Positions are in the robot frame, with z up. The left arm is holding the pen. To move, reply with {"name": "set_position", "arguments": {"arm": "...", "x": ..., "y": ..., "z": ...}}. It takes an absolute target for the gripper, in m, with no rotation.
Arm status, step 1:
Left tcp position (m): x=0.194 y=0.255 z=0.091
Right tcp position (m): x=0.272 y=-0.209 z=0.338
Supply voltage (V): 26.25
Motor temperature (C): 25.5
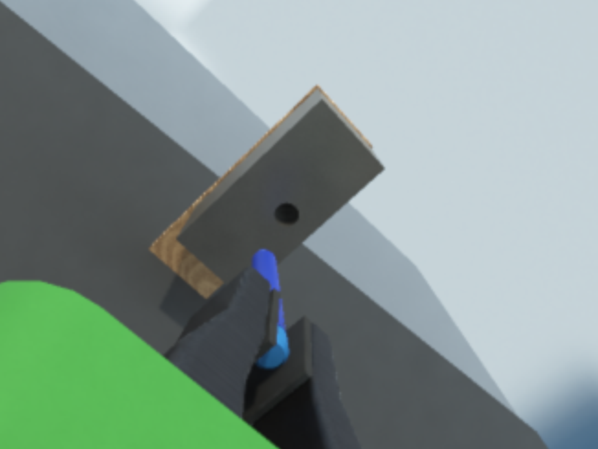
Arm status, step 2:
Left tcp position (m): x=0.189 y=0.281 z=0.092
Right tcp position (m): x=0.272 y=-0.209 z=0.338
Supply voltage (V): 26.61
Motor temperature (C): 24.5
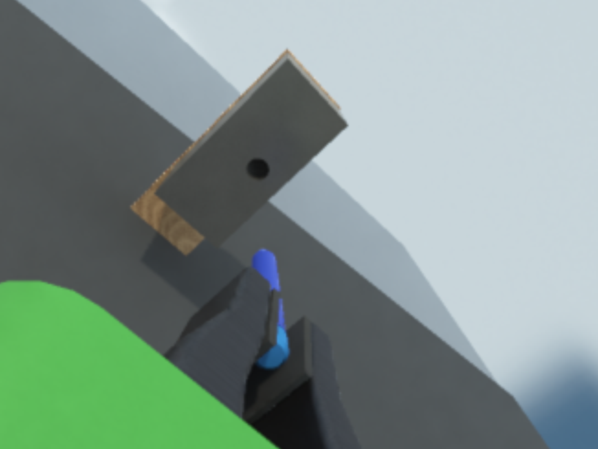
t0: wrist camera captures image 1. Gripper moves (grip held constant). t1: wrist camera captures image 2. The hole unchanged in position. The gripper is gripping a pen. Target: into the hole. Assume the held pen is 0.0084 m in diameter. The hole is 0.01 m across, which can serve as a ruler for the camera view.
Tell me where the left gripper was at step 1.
x=0.194 y=0.255 z=0.091
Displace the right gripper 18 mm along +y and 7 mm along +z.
{"name": "set_position", "arguments": {"arm": "right", "x": 0.272, "y": -0.191, "z": 0.345}}
